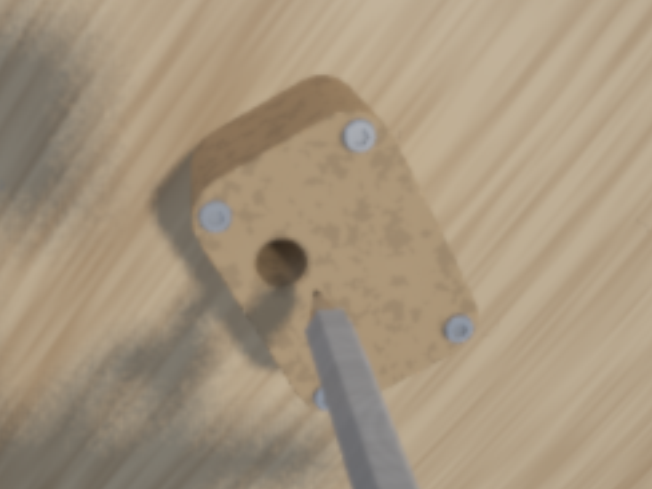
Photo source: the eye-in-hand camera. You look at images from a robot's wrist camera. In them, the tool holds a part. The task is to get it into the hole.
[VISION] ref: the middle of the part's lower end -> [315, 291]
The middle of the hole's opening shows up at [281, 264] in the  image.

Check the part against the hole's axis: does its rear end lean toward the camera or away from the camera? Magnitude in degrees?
Away, 2 degrees

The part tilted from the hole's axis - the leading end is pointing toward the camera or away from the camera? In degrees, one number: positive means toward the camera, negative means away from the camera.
2

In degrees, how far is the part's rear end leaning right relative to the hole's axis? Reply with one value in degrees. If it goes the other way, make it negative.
1

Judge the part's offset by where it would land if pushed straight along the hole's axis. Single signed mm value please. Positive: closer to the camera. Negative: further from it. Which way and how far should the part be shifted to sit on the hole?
2.1

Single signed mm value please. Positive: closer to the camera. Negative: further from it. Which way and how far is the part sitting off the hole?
-2.1
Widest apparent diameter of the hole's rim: 52 px
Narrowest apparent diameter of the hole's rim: 48 px
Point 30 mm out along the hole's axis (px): [300, 339]
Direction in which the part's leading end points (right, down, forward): [-0.02, -0.45, 0.89]
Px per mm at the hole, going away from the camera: 4.9
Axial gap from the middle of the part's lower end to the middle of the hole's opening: 10.7 mm
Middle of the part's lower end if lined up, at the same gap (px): [287, 288]
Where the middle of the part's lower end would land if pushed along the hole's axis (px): [308, 267]
